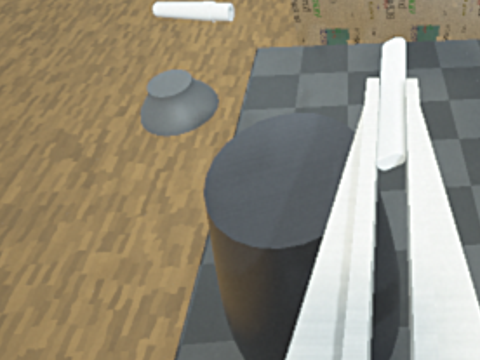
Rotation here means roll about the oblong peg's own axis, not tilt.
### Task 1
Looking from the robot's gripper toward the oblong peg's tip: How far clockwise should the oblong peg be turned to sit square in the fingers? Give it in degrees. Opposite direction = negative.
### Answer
31
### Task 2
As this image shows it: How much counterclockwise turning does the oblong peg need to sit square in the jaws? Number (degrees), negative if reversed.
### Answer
-31
